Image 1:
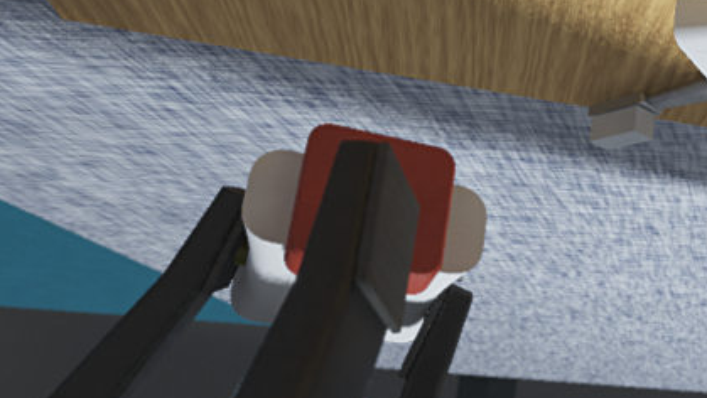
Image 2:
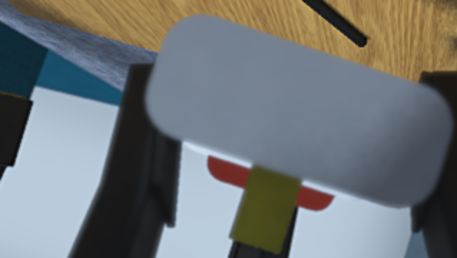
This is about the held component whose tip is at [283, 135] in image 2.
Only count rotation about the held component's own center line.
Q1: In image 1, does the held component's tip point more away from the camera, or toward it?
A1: toward

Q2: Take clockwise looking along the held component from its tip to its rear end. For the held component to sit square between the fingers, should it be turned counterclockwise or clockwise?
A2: clockwise

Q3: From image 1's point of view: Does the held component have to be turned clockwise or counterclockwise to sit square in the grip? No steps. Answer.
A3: clockwise
